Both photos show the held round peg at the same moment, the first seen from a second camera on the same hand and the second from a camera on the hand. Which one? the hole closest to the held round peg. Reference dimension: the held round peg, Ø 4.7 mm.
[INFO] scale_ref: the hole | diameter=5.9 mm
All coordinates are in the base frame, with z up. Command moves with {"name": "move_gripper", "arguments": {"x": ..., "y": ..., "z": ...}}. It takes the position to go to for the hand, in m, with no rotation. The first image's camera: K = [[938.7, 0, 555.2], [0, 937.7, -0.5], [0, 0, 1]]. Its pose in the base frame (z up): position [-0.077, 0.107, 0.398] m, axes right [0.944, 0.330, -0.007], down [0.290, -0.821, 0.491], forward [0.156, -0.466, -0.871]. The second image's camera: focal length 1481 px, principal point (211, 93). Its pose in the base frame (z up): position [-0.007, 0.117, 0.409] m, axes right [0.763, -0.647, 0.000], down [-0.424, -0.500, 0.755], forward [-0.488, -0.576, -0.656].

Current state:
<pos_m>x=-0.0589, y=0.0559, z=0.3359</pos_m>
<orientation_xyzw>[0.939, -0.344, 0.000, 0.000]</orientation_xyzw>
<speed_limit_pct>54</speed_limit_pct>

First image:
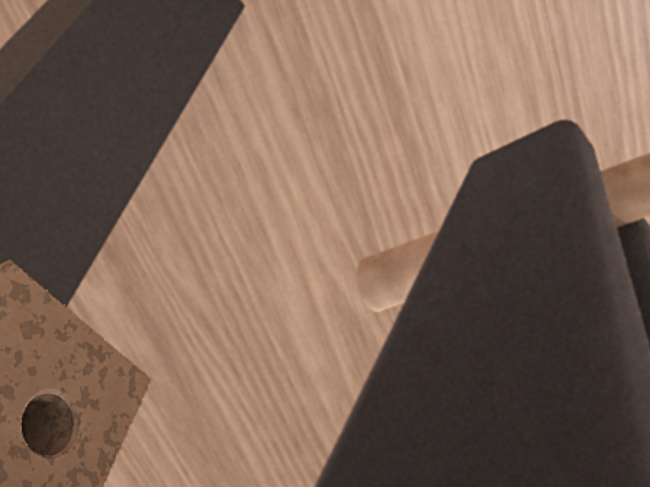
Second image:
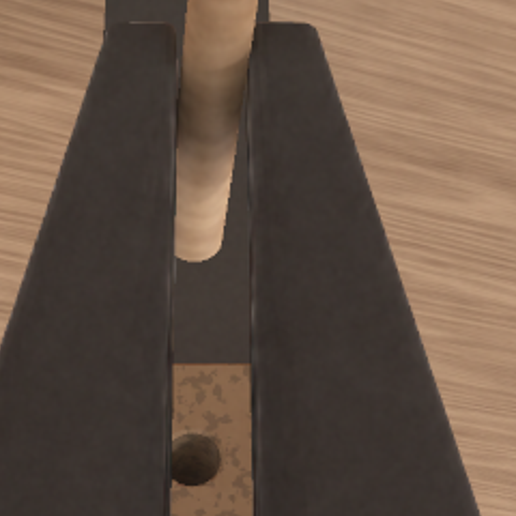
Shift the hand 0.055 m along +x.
{"name": "move_gripper", "arguments": {"x": -0.0039, "y": 0.0559, "z": 0.3359}}
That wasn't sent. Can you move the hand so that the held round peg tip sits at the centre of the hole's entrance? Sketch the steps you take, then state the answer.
Now at x=-0.0589, y=0.0559, z=0.3359
Move by x=-0.0251, y=-0.0289, z=0.0000
x: -0.0589 - 0.0251 = -0.0840
y: 0.0559 - 0.0289 = 0.0270
z: 0.3359 + 0.0000 = 0.3359
Answer: {"name": "move_gripper", "arguments": {"x": -0.0840, "y": 0.0270, "z": 0.3359}}
